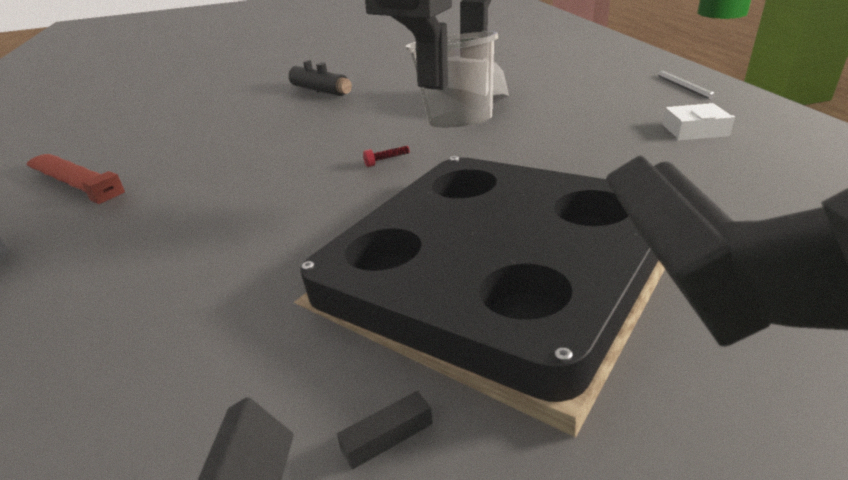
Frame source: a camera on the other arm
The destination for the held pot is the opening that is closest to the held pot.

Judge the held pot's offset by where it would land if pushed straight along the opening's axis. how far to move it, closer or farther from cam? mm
closer, 1.9 mm
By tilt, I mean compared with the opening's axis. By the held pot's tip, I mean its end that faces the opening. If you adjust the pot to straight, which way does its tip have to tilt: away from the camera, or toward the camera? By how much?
Away from the camera, 6 degrees
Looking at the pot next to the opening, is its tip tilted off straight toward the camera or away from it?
Its tip is tilted off toward the camera.
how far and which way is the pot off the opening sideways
0.9 mm right
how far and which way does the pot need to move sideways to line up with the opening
0.9 mm left
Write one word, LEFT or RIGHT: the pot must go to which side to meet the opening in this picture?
LEFT
